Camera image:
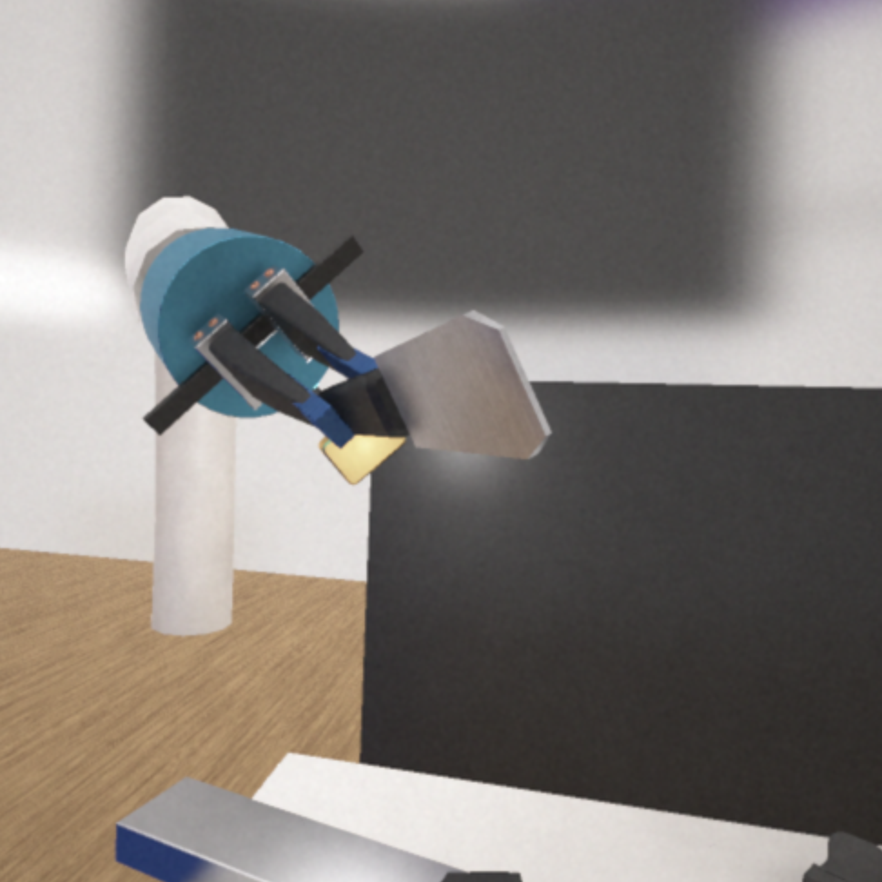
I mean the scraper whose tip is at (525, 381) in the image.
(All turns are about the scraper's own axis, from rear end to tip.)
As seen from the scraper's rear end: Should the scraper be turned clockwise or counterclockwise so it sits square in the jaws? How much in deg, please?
17 degrees clockwise
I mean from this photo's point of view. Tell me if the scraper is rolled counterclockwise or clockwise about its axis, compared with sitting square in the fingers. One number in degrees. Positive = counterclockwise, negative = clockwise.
-17
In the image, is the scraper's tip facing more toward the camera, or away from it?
Toward
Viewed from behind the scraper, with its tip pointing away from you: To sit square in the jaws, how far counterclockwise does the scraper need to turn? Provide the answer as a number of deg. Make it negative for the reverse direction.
-17
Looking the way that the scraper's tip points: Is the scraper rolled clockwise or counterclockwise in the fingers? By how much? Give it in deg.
17 degrees counterclockwise
